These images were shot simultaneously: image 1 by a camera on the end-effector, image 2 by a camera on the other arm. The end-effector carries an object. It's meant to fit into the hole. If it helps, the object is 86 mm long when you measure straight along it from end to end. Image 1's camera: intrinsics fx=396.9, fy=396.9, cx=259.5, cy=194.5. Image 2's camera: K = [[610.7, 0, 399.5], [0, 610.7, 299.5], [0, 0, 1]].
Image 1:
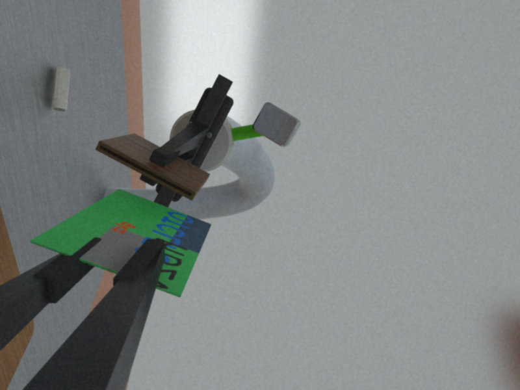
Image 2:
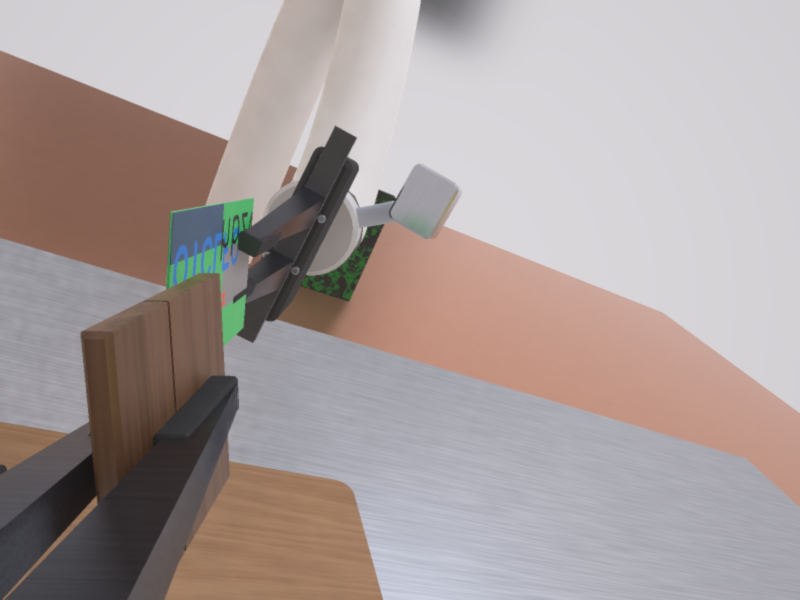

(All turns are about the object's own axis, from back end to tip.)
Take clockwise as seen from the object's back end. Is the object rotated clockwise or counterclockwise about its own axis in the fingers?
clockwise
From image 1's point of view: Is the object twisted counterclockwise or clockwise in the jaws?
clockwise
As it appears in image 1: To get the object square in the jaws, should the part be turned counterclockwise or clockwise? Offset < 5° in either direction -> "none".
counterclockwise
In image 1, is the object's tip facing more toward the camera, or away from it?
away
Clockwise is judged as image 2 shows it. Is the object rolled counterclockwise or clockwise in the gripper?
counterclockwise
